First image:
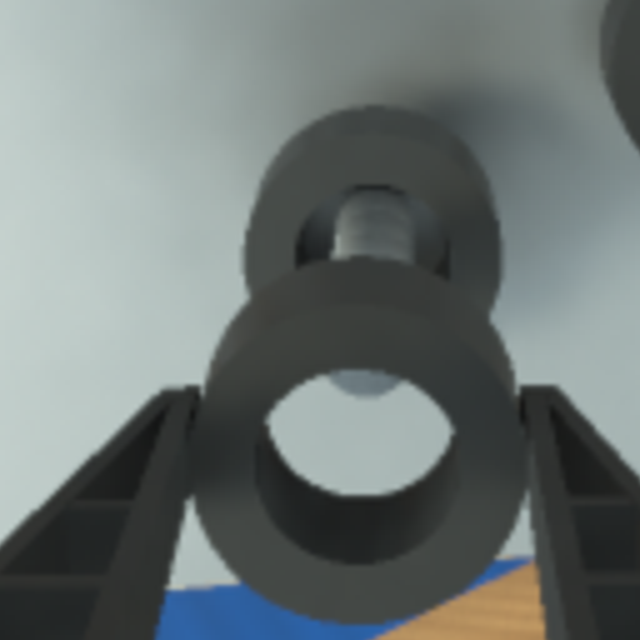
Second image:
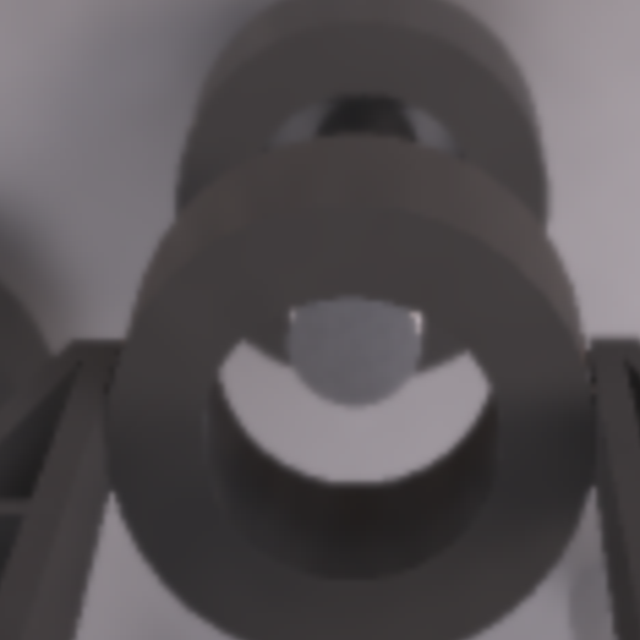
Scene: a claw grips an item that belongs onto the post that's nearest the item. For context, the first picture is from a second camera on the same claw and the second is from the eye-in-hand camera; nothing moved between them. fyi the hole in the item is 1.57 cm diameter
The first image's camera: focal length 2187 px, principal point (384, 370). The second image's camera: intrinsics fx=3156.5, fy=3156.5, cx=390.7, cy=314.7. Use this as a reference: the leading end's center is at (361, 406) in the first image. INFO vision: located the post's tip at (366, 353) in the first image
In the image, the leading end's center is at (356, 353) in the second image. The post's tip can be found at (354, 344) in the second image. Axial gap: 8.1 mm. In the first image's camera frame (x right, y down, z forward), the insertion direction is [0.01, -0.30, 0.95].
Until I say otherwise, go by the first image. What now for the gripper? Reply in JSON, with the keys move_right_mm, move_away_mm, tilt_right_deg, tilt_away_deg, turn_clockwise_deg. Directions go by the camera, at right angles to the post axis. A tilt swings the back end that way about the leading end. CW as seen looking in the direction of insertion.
{"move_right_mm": 0.1, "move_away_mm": -2.1, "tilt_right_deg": 0, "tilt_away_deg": 0, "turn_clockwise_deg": 0}

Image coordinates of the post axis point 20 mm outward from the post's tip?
(361, 429)

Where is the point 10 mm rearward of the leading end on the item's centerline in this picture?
(358, 447)

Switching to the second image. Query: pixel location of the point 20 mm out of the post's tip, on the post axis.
(347, 459)

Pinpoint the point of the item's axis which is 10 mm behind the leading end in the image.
(352, 410)

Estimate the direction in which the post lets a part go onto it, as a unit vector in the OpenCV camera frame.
[0.01, -0.30, 0.95]

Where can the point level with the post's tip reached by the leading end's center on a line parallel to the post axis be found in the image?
(358, 310)

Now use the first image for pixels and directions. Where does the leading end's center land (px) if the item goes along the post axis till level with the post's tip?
(363, 376)
